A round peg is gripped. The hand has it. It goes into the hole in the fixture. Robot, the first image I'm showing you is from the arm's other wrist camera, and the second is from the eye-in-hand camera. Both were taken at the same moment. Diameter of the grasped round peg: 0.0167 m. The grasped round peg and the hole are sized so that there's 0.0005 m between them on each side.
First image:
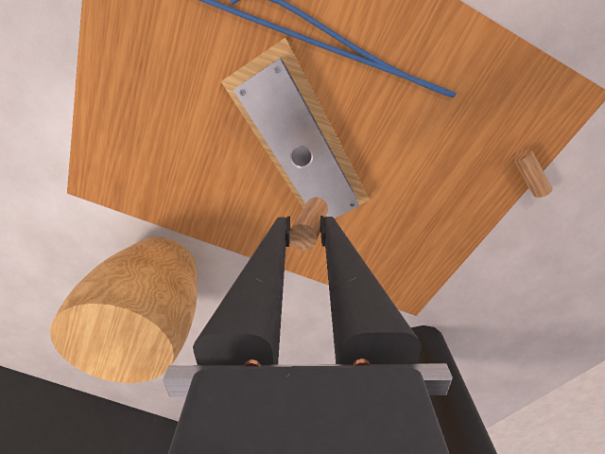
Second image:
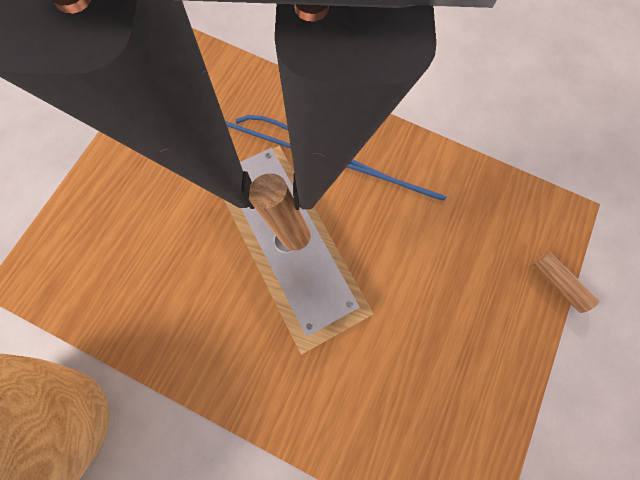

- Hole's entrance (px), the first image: (301, 157)
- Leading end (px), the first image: (316, 208)
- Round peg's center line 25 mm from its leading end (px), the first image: (310, 221)
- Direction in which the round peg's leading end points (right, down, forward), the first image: [0.20, -0.39, 0.90]
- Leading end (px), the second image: (295, 236)
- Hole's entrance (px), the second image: (286, 240)
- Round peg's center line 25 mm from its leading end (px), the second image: (283, 216)
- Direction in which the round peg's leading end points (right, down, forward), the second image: [0.17, 0.37, 0.91]
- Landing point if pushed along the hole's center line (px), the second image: (300, 259)
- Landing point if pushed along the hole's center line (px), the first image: (313, 172)
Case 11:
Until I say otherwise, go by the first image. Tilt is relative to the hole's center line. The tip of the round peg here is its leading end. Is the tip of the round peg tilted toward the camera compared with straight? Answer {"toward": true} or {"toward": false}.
{"toward": false}
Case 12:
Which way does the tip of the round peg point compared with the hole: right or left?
Right
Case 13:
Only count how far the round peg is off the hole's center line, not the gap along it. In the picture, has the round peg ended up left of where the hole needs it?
No
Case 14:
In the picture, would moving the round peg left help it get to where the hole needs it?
Yes
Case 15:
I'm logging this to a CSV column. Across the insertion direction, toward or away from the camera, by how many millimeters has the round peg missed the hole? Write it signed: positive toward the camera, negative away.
-15.1
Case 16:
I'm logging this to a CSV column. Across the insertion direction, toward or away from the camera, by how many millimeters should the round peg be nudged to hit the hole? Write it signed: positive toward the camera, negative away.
15.1
